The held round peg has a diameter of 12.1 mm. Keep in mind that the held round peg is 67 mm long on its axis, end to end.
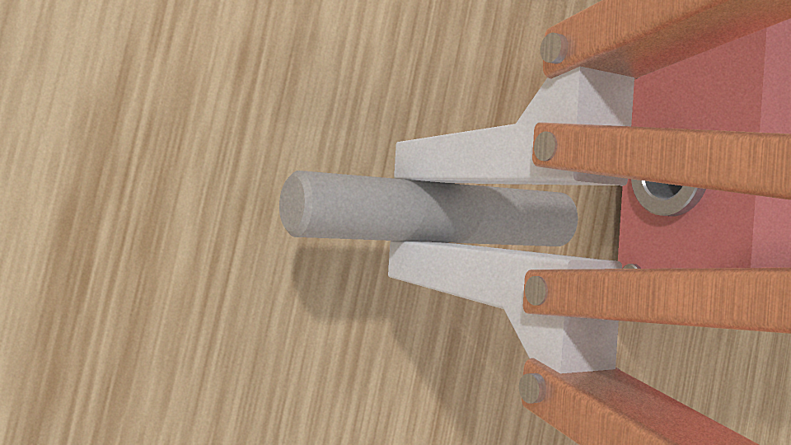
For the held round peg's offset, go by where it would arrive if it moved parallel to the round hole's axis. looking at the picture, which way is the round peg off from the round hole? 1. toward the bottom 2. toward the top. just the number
1
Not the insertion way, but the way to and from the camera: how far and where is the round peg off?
3.8 mm too far from the camera
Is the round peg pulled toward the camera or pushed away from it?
pushed
